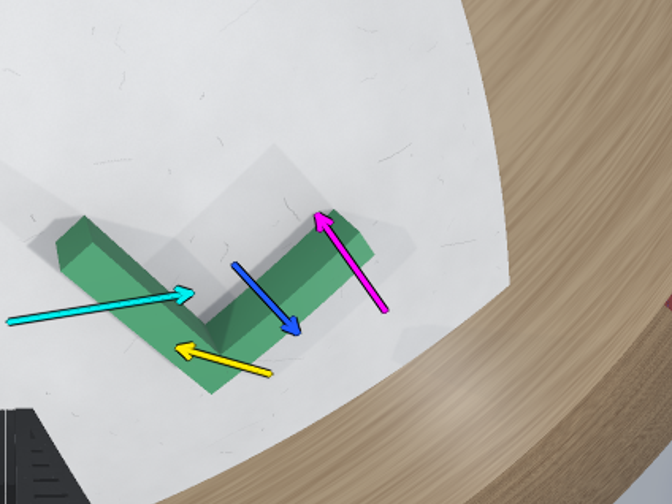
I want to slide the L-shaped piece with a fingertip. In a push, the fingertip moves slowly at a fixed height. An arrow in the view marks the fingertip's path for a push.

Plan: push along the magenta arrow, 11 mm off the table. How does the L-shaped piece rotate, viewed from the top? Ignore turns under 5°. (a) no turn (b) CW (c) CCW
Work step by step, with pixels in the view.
The push goes from [385, 310] to [317, 215].
In the view, it goes mostly up.
The center of mass is at [216, 303].
The push's line passes right of the center of mass.
Pushing up, right of the center of mass, turns it counterclockwise.
Answer: c
